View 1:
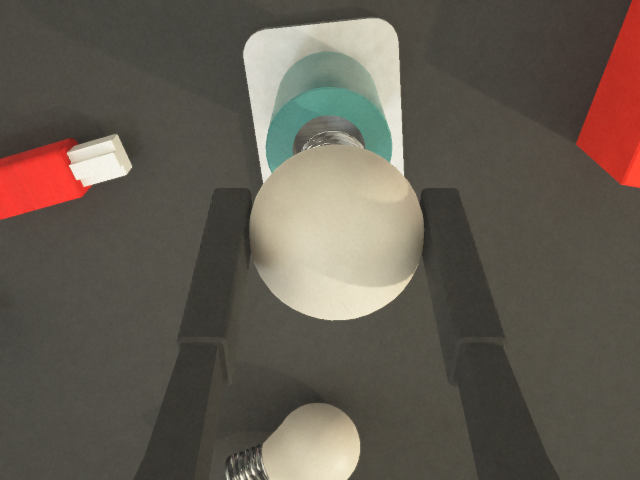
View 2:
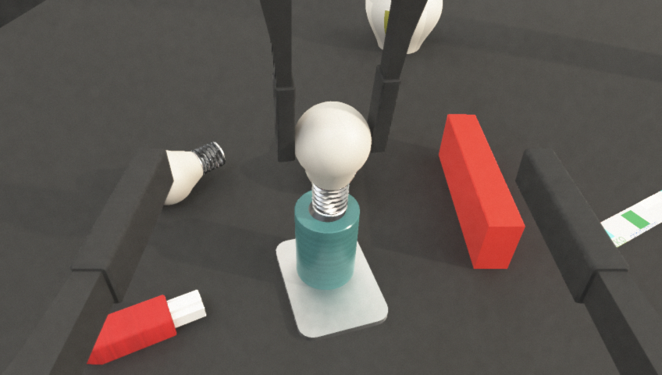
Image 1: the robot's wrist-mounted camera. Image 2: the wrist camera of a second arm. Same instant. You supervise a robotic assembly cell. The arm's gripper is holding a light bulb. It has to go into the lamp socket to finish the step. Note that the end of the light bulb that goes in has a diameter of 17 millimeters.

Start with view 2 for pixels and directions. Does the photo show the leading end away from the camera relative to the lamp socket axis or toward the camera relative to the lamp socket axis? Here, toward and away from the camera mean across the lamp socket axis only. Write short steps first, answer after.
View 2: leading end at (329,205), lamp socket at (327,208)
View 1: leading end at (332,162), lamp socket at (329,150)
Let g be the gap along the axis, d the offset away from view 2's camera, and s the offset to the right in view 2
s ≈ 1.1 mm
In view 2 it looks 1.6 mm out along the axis: 0.72 g + 0.69 d = 1.6
In view 1 it looks 2.8 mm out along the axis: 0.34 g - 0.91 d + 0.24 s = 2.8
Solving: g = 3.6 mm, d = -1.4 mm
Answer: Toward
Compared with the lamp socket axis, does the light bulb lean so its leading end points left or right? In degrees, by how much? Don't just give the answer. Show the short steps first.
Leading end at (329,205)
50 mm back along its center line: (333,114)
If it were straight, that would be at (333,114)
The difference has a component of 0.0 px left
At about 2.51 px/mm, that's 0.0 / 2.51 = 0.0 mm
Its back end leans asin(0.0 / 50) = 0° that way
Answer: 0°
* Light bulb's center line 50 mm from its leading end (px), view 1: (338,268)
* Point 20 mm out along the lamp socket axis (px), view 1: (330,182)
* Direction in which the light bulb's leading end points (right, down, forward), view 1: [0.00, -0.47, 0.88]
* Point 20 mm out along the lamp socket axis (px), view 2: (328,176)
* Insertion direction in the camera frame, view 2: [-0.03, 0.75, 0.66]
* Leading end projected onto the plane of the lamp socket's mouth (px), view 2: (329,210)
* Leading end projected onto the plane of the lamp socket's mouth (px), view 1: (332,157)
